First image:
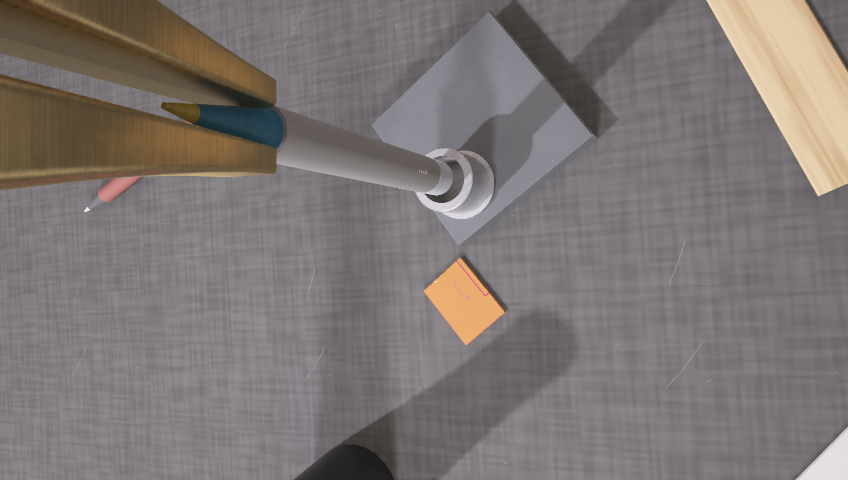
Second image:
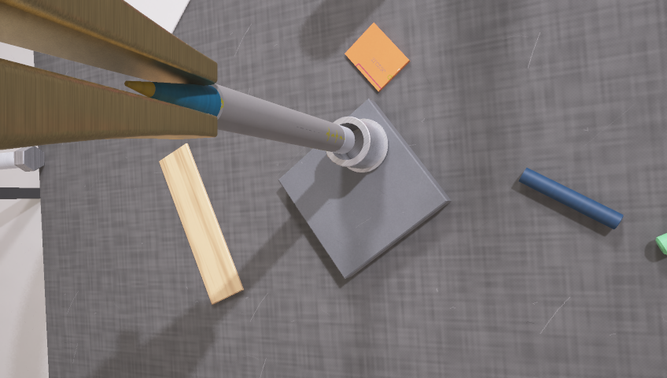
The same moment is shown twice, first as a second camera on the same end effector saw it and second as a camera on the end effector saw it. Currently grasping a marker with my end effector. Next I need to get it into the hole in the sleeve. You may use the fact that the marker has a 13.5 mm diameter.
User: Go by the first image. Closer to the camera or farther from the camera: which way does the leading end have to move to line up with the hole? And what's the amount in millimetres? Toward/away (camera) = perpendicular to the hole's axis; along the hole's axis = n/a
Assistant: 0.0 mm
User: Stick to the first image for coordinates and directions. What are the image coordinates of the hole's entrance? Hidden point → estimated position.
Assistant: (442, 179)
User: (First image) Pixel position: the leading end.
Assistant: (437, 178)
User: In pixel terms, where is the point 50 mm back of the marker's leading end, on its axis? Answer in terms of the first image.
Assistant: (378, 162)
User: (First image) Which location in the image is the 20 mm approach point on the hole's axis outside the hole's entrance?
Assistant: (422, 174)
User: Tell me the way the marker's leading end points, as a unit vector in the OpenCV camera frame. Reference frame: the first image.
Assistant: [0.41, 0.00, 0.91]
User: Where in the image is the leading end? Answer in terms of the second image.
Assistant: (343, 140)
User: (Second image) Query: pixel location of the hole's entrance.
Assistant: (346, 141)
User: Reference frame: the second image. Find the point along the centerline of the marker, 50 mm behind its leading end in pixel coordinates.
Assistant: (296, 128)
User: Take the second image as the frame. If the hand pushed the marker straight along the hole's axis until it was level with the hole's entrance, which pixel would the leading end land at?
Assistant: (346, 141)
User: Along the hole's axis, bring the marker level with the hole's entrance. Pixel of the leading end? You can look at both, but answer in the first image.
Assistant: (441, 179)
